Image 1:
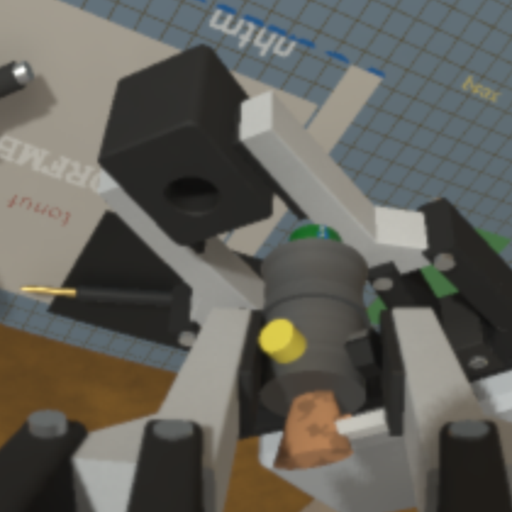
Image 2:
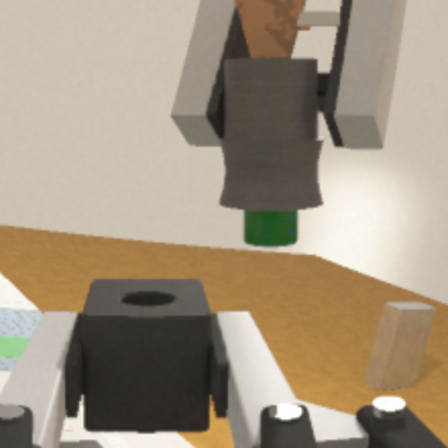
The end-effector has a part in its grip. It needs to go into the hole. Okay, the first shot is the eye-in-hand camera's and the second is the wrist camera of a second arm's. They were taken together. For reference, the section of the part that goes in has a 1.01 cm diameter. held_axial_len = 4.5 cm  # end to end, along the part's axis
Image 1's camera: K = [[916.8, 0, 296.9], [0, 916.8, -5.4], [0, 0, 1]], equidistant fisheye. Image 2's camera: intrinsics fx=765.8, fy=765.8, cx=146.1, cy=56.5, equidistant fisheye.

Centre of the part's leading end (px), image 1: [315, 240]
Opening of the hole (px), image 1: [192, 196]
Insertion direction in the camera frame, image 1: [0.02, -0.58, 0.82]
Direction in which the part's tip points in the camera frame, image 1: [0.02, -0.58, 0.82]
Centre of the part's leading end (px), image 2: [270, 242]
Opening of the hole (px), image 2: [147, 298]
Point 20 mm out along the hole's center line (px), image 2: [147, 198]
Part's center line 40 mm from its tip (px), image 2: [271, 23]
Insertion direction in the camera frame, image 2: [0.00, 1.00, -0.05]
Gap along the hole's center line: 12.8 mm
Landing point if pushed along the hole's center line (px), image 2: [269, 309]
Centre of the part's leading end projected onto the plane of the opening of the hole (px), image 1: [315, 190]
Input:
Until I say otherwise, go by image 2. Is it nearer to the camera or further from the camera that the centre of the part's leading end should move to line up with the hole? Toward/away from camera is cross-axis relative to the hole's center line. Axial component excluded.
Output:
Further
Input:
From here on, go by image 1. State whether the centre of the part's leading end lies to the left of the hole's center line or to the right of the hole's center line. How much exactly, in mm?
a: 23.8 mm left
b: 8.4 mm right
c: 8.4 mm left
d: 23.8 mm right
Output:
d
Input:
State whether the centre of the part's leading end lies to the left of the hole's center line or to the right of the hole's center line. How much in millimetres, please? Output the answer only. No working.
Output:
Right, 23.8 mm
